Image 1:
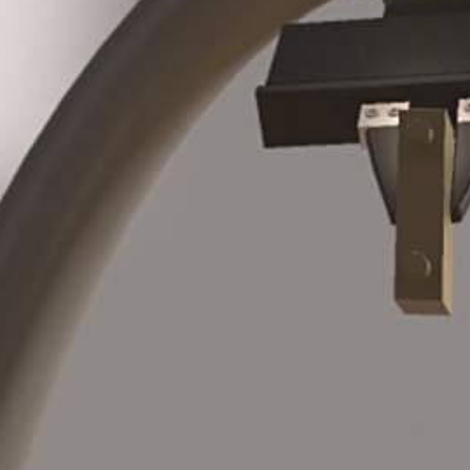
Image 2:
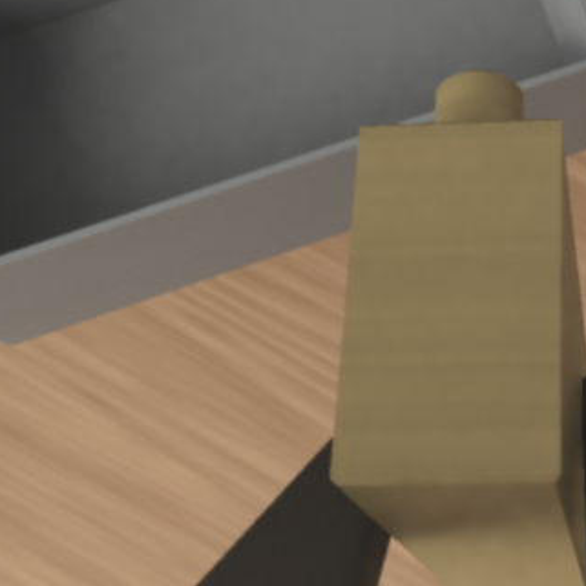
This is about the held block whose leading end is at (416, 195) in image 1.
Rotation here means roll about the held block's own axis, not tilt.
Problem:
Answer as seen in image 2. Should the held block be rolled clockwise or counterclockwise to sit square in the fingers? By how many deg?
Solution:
4° clockwise
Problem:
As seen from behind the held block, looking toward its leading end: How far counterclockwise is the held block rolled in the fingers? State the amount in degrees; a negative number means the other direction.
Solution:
+4
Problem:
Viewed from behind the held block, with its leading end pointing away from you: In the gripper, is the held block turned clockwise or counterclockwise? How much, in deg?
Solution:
4° counterclockwise
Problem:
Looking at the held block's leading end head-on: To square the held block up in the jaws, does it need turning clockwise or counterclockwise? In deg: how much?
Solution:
4° counterclockwise
